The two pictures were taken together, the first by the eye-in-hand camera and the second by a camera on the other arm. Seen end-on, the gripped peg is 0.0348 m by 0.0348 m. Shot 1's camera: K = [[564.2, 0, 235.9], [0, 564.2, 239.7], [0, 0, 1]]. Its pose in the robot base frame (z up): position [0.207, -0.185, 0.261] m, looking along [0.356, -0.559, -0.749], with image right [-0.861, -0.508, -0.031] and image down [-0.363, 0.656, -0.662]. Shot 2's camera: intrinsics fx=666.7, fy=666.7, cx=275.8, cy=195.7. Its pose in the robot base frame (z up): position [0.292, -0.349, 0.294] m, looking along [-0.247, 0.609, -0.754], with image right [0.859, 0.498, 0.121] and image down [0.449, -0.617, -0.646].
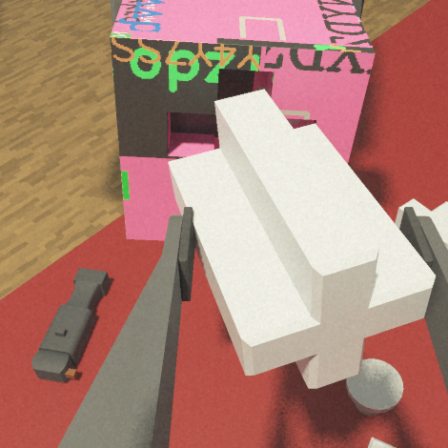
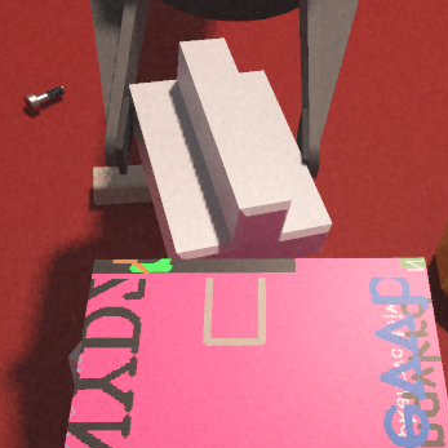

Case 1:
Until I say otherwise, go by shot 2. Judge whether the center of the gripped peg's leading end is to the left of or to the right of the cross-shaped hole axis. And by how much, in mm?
Left, 0.1 mm

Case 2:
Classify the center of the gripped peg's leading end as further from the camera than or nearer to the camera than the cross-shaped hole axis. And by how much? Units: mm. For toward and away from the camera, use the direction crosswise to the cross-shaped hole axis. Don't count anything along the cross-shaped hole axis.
Nearer, 2.6 mm

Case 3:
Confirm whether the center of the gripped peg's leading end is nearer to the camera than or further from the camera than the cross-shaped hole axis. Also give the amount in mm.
Nearer, 2.6 mm

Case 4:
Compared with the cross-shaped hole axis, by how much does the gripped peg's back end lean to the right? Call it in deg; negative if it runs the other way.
-17

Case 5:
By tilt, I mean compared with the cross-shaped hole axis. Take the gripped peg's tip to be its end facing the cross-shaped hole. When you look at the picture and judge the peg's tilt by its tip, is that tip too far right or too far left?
The tip is too far right.

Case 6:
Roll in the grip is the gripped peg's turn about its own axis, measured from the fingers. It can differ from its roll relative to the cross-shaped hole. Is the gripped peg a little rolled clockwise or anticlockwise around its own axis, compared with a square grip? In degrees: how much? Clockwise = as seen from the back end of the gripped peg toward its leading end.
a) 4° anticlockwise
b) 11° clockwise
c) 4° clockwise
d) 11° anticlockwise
a

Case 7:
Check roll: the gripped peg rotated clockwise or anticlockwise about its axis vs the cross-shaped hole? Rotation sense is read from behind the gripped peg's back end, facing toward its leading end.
Anticlockwise

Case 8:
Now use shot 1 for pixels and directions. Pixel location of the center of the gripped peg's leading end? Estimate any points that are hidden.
(243, 158)

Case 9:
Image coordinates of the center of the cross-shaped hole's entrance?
(240, 138)

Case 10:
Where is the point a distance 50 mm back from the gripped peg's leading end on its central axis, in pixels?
(338, 323)

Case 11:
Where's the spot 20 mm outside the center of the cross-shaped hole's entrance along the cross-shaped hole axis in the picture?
(242, 187)

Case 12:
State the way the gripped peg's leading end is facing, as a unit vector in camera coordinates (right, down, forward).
[-0.32, -0.66, 0.68]

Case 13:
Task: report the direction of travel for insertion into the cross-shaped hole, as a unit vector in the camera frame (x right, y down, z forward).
[-0.02, -0.68, 0.73]

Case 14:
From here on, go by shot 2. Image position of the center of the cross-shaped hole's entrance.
(256, 315)

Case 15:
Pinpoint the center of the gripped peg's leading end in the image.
(255, 256)

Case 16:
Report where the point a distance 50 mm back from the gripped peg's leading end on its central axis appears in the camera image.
(197, 94)

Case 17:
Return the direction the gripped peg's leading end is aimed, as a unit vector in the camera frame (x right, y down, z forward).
[0.32, 0.78, -0.54]

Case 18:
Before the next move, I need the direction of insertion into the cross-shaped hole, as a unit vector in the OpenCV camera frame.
[0.02, 0.82, -0.57]

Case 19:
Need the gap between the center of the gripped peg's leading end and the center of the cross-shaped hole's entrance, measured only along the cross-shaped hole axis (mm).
12.7 mm

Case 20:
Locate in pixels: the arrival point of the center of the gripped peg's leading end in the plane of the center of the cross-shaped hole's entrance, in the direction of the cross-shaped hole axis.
(255, 310)

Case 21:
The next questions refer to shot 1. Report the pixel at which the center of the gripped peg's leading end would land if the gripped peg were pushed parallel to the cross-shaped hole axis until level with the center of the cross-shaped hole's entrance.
(241, 129)

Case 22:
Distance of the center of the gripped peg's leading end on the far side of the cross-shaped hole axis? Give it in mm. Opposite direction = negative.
-2.6

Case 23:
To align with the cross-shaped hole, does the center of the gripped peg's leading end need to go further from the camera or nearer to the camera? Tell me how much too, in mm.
Further, 2.6 mm

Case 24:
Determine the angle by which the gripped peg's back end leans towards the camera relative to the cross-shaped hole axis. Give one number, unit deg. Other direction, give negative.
-2

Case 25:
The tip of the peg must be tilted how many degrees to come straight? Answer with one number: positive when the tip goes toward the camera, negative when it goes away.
-2°
